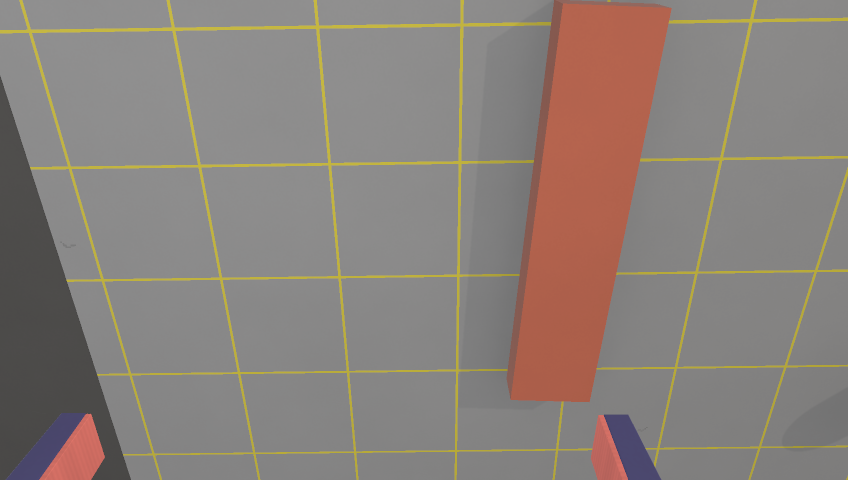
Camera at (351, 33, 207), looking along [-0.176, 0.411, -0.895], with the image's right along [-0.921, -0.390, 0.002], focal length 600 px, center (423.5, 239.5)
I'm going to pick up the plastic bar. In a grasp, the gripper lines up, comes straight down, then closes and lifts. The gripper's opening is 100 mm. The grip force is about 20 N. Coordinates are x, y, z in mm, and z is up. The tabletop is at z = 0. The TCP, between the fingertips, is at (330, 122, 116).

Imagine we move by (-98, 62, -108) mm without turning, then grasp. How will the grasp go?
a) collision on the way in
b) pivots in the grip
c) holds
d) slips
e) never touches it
e
